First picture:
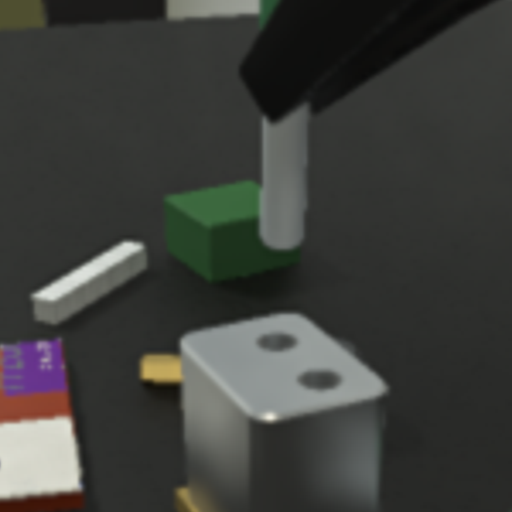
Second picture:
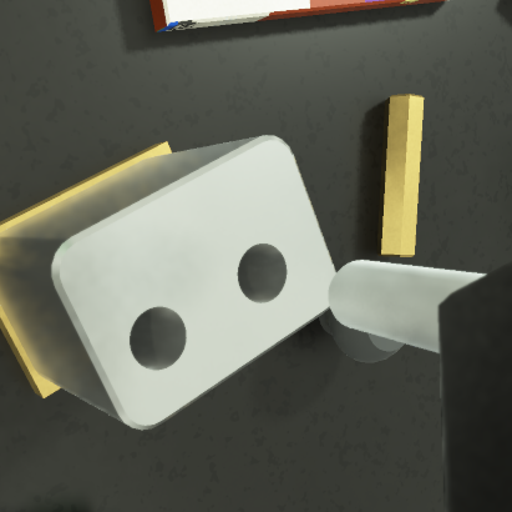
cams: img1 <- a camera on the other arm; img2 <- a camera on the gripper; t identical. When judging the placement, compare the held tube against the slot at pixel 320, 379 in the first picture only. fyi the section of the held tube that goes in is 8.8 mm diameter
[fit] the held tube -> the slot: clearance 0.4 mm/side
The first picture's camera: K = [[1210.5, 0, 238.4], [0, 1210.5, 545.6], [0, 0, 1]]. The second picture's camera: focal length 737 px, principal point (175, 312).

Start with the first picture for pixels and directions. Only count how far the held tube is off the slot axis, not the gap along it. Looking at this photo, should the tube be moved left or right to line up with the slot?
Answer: It should be moved right.

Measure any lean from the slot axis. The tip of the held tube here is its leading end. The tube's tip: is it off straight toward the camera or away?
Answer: Away, by 10.5°.

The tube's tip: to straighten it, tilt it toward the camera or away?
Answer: Toward, by 10.5°.

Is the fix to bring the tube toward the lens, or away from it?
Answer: Toward the lens, 16 mm.

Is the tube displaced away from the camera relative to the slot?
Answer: Yes

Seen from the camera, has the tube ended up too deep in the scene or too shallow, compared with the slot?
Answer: Too deep
